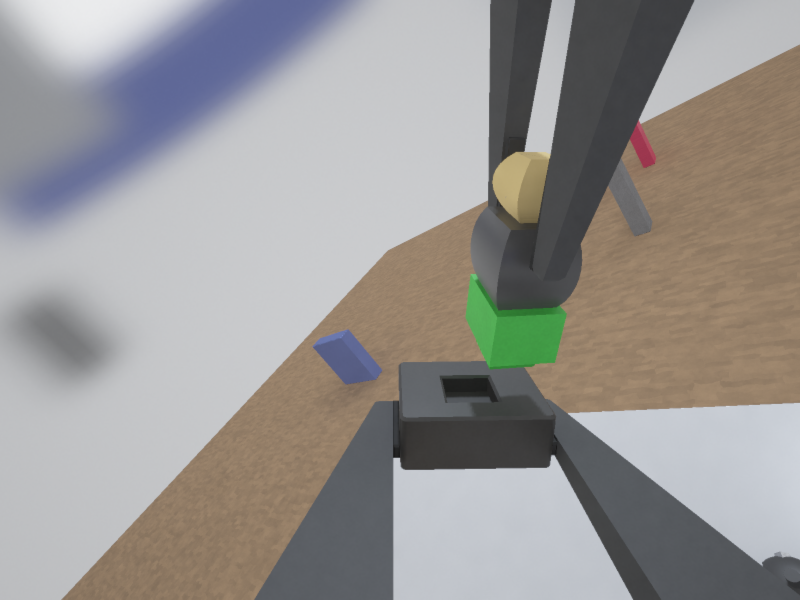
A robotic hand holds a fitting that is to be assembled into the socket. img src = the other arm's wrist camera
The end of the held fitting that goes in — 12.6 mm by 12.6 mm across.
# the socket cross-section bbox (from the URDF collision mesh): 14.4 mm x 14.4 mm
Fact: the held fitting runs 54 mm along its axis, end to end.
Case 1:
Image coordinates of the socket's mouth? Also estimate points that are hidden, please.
[469, 387]
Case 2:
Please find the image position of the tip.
[503, 354]
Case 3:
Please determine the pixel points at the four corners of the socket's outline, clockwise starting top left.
[441, 376], [488, 375], [499, 400], [447, 401]
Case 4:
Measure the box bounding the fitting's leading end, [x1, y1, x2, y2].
[477, 341, 532, 369]
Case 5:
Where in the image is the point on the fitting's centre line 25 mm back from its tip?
[517, 274]
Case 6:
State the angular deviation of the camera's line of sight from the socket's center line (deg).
61
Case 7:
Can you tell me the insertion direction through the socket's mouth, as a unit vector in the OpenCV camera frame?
[0.01, 0.95, 0.31]
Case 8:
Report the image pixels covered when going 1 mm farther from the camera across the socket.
1.7
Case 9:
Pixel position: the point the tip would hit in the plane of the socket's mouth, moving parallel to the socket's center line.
[501, 391]
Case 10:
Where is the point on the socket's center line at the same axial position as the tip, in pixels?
[470, 352]
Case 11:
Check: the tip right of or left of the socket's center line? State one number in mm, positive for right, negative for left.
9.2
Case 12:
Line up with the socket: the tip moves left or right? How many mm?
9.2 mm left
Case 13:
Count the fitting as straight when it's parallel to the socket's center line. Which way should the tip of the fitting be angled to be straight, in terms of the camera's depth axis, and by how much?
Toward the camera, 11°
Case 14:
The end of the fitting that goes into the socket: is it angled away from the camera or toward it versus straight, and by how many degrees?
Away from the camera, 11°
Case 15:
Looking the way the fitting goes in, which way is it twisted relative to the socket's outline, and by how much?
Counterclockwise, 6°
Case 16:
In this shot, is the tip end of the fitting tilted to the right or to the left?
It's tilted to the left.
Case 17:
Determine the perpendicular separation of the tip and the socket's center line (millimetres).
9.2
